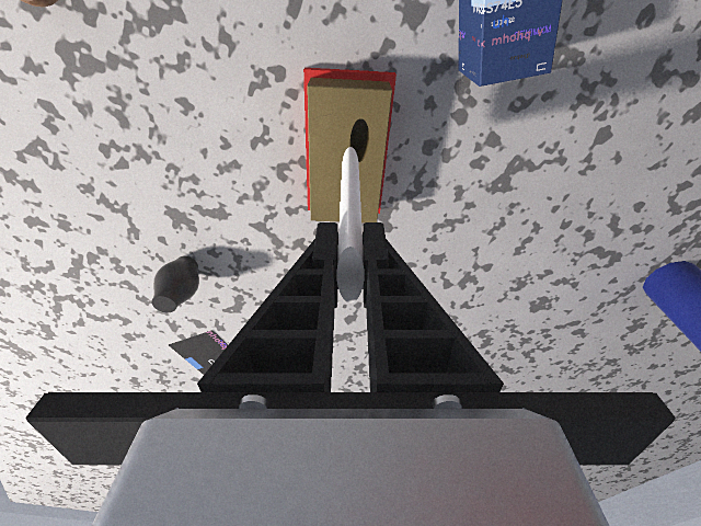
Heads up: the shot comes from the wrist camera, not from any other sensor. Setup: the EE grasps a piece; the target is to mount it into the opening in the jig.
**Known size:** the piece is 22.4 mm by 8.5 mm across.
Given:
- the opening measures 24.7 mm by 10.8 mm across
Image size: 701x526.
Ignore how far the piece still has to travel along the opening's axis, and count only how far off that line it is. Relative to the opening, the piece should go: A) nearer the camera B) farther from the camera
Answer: A

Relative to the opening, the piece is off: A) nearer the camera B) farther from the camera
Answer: B

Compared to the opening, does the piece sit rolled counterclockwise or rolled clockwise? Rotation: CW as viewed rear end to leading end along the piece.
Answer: Counterclockwise

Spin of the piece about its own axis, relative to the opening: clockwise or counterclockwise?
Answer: Counterclockwise

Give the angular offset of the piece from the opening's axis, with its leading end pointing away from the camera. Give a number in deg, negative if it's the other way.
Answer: 1.8
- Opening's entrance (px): [359, 141]
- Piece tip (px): [350, 168]
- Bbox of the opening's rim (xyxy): [349, 119, 369, 162]
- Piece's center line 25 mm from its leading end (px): [350, 189]
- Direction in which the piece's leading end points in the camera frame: [0.00, -0.60, 0.80]
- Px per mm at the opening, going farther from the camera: 1.8
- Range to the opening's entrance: 20.9 cm
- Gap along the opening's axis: 27.0 mm
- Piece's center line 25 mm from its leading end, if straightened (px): [350, 191]
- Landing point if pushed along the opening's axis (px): [350, 149]
